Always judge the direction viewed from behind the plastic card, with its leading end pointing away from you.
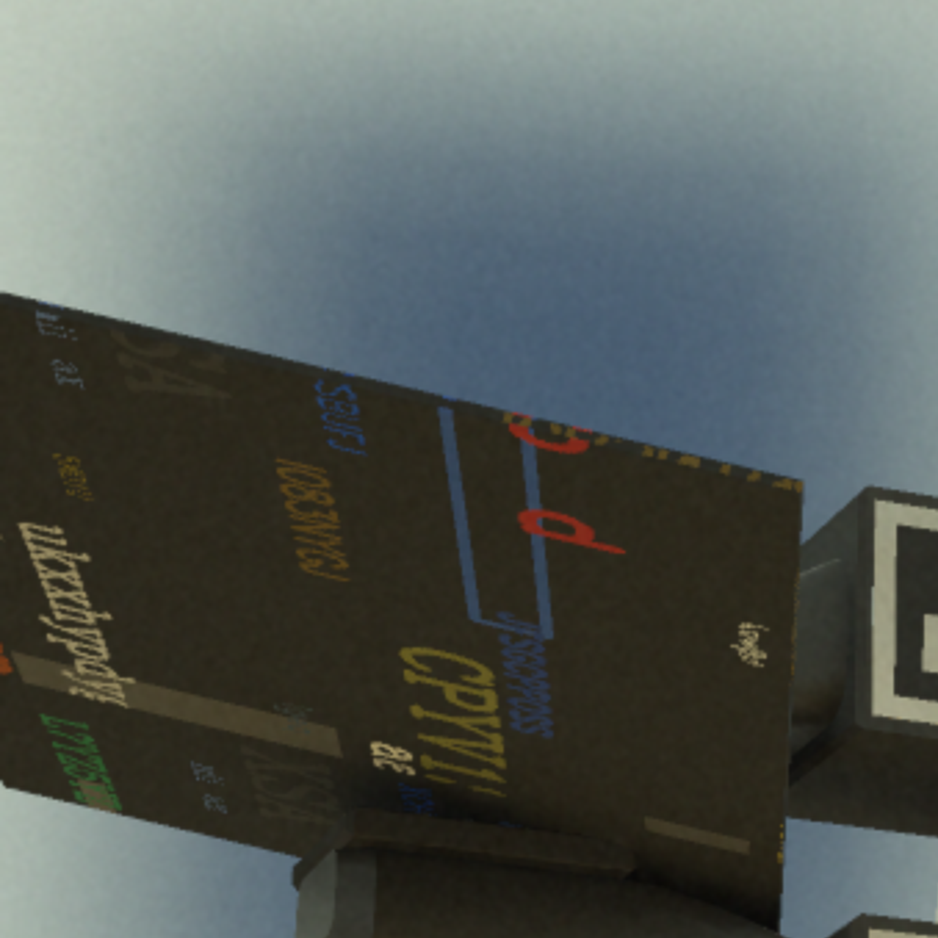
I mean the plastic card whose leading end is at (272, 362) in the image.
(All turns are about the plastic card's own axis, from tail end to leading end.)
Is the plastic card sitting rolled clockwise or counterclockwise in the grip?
Counterclockwise
